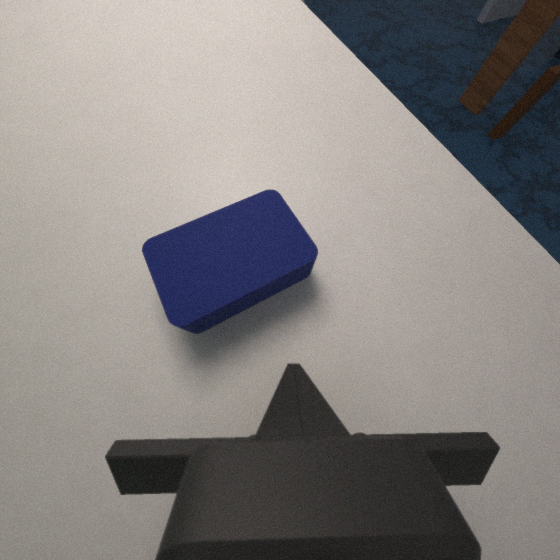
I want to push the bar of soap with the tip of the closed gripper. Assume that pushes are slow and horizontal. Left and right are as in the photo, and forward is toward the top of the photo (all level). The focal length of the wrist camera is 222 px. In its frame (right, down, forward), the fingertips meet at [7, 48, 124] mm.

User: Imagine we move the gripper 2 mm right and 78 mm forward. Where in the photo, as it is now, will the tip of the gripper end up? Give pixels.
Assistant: [293, 243]

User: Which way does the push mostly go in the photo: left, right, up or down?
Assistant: up

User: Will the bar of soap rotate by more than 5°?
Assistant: Yes.

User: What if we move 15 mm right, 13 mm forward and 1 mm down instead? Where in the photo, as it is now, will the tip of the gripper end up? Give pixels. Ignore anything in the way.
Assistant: [318, 342]

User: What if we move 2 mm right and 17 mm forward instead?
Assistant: [295, 334]

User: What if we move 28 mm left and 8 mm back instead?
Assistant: [242, 382]

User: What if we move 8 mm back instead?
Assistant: [293, 382]
